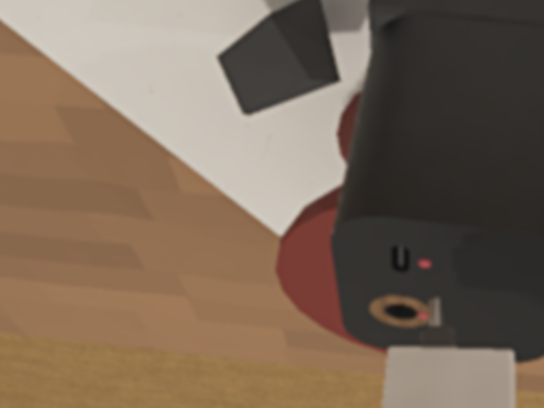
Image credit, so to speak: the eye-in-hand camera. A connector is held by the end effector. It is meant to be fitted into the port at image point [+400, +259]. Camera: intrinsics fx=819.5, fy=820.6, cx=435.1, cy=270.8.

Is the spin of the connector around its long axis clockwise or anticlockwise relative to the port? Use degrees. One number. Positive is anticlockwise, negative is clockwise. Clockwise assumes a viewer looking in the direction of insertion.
4
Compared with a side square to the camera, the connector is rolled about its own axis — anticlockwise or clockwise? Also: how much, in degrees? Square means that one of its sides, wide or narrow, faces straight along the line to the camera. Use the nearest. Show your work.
Across its leading end, its midline runs from (429, 310) to (443, 310)
Square to the camera, that would run from (429, 310) to (443, 310)
So it's rolled about 0°
=> 0°
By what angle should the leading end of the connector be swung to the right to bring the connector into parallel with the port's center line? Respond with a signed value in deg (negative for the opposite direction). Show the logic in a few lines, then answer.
Leading end at (436, 310)
10 mm back along its center line: (439, 361)
If it were straight, that would be at (429, 363)
The difference has a component of 9.2 px to the right
At about 6.05 px/mm, that's 9.2 / 6.05 = 1.5 mm
Its tail end leans asin(1.5 / 10) = 9° that way, so its leading end points to the left
=> 9
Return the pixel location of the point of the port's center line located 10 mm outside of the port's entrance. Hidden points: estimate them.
(392, 308)
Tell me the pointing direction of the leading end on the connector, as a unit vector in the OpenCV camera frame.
[-0.05, -0.81, 0.59]
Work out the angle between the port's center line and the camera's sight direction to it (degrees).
59
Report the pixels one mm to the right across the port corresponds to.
5.6
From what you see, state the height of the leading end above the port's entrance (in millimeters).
9.4
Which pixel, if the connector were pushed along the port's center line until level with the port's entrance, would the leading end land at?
(442, 264)
